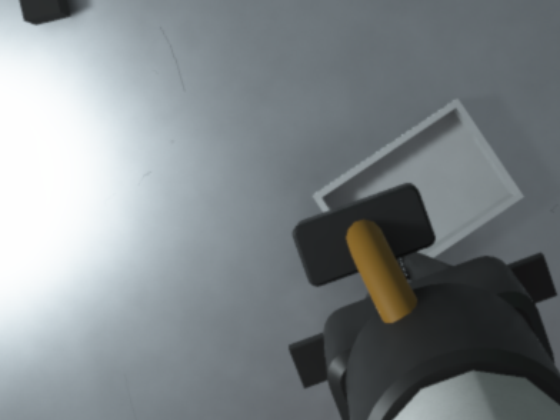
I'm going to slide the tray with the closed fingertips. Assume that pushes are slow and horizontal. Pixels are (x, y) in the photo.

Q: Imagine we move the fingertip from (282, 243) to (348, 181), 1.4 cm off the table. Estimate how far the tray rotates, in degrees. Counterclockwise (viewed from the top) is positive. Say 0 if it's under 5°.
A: -17
